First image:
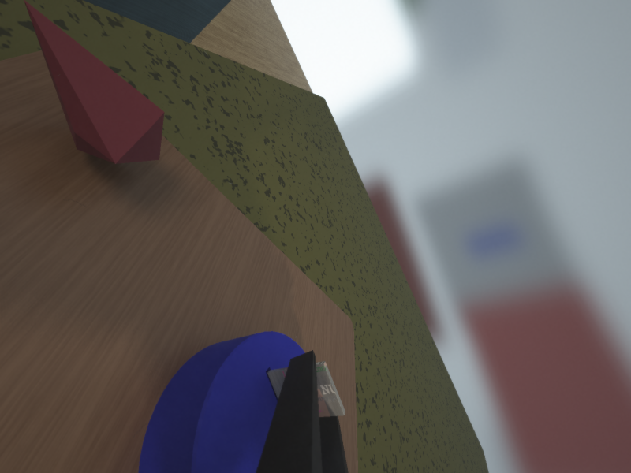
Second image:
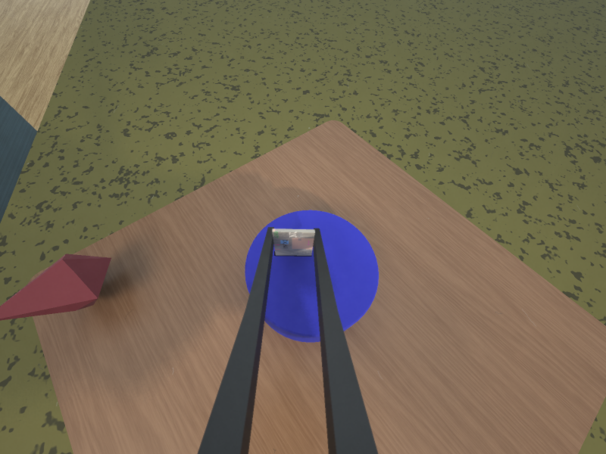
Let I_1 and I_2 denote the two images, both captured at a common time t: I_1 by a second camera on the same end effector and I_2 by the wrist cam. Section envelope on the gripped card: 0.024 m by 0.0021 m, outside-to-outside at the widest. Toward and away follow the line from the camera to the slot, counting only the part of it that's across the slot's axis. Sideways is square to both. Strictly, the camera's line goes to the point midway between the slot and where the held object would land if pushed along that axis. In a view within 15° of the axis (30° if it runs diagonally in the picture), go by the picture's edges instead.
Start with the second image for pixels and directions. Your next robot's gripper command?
It's lined up and straight, so push it straight in.

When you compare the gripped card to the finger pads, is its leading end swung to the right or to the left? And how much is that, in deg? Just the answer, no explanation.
1 degree right
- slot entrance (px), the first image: (277, 393)
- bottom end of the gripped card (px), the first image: (277, 394)
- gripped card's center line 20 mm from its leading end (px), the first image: (311, 390)
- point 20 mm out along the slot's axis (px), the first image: (311, 389)
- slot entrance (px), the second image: (293, 253)
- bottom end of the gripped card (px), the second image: (293, 254)
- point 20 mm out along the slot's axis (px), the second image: (293, 240)
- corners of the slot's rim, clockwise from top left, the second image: (274, 251), (311, 251), (311, 256), (273, 255)
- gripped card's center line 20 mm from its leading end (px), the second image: (293, 240)
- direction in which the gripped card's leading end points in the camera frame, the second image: [-0.03, 0.50, 0.87]
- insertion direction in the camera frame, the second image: [-0.04, 0.49, 0.87]
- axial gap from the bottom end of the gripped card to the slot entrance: 0.3 mm
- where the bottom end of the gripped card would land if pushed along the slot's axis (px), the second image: (293, 254)
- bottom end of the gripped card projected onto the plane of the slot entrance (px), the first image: (277, 394)
